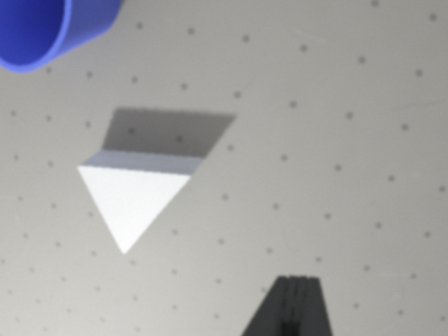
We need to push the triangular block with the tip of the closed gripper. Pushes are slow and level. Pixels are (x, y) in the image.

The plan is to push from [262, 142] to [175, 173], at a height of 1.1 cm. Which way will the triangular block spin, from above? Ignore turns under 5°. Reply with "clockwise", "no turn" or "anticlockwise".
no turn
